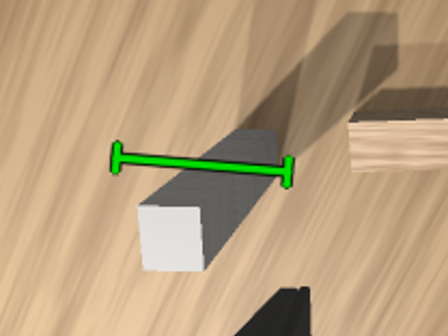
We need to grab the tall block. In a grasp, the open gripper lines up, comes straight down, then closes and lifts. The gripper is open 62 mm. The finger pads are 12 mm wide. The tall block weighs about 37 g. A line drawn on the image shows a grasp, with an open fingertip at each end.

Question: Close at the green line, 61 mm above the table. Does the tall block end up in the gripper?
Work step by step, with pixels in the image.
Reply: Open fingertips: (116, 157) and (287, 171)
Way in: clear.
The fingers overlap it by 39 mm from their tips.
Width at the pads: 19 mm
Once gripped, the pads press on it head-on.
Weight: about 37 g
Center of mass: (222, 186), 10 mm horizontally from the middle of where it's gripped
The pads can hold that.
Answer: Yes
